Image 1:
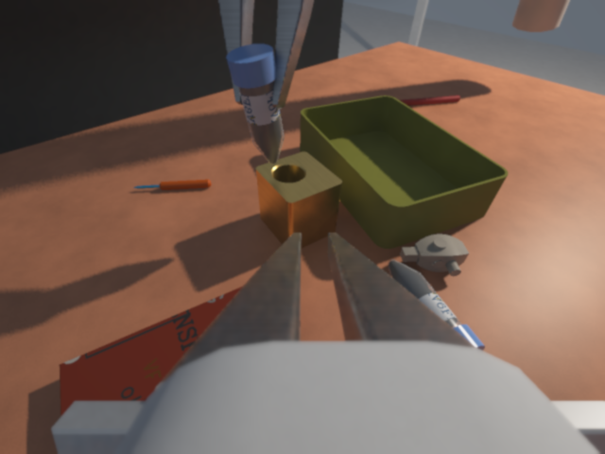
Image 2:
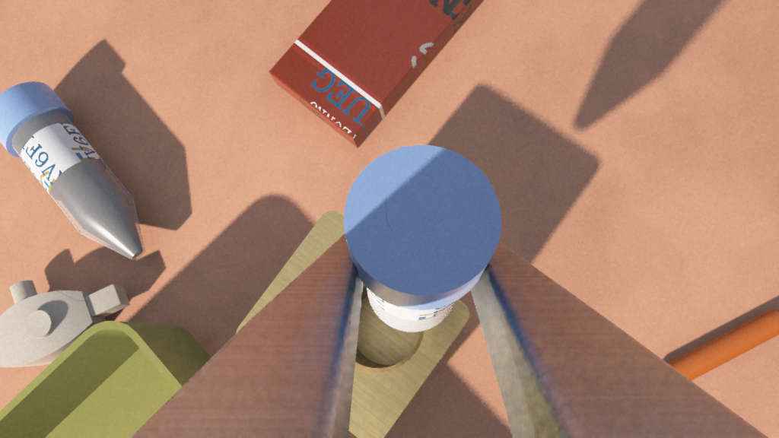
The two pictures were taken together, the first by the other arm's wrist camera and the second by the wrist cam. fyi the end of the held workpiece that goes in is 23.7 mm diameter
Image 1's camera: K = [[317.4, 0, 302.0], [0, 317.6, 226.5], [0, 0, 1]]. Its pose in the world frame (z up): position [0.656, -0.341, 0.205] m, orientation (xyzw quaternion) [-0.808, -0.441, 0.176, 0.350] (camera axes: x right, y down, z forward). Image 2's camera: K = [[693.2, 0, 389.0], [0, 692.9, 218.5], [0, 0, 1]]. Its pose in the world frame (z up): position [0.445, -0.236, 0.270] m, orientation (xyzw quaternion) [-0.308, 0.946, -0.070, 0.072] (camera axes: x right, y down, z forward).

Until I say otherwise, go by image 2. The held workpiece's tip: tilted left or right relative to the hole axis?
Left

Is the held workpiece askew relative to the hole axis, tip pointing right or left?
Left

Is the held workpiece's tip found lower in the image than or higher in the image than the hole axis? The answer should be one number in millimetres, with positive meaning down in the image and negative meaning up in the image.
-5.9

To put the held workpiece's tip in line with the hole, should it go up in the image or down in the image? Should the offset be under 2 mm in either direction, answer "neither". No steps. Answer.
Down

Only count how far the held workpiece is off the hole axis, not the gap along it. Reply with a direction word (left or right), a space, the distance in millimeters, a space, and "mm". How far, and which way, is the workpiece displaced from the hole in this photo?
right 10.7 mm

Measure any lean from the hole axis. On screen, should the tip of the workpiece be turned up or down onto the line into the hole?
up

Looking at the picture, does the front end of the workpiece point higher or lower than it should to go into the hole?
lower
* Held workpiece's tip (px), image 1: [273, 162]
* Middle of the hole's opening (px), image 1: [288, 172]
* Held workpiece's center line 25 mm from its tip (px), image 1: [267, 134]
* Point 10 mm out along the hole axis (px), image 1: [288, 162]
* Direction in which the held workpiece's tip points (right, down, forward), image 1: [0.11, 0.65, 0.75]
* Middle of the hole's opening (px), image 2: [377, 323]
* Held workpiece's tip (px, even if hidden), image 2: [409, 302]
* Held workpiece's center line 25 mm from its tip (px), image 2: [412, 284]
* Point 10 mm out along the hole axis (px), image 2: [373, 322]
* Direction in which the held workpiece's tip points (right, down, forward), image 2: [0.00, 0.30, 0.95]
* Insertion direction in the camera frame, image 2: [0.09, 0.18, 0.98]
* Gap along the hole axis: 10.8 mm
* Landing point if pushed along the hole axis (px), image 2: [412, 304]
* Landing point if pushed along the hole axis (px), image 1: [274, 173]

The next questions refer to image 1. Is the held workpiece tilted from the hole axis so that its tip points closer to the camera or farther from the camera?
Farther

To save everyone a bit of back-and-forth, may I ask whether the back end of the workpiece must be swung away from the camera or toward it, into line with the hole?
Away
